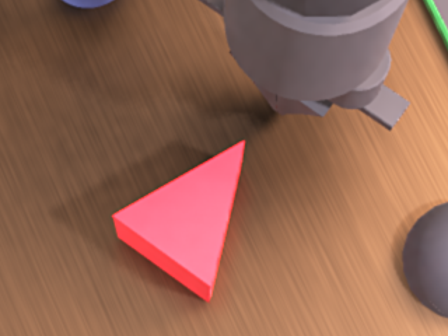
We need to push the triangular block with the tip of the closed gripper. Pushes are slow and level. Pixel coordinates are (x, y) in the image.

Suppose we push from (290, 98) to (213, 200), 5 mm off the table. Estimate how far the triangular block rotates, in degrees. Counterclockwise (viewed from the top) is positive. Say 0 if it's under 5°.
0
